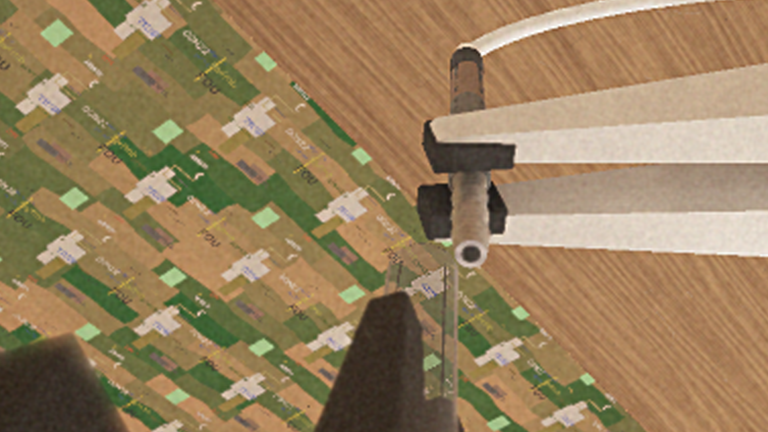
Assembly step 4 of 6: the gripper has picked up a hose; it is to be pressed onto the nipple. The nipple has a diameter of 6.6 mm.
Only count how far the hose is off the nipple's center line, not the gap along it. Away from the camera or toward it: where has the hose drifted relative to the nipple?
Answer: Toward it
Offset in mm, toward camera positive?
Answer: 4.4 mm
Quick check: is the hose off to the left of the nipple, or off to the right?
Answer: It's off to the left.
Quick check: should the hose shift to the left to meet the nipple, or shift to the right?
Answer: It should shift to the right.
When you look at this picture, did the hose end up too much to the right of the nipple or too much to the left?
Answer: left
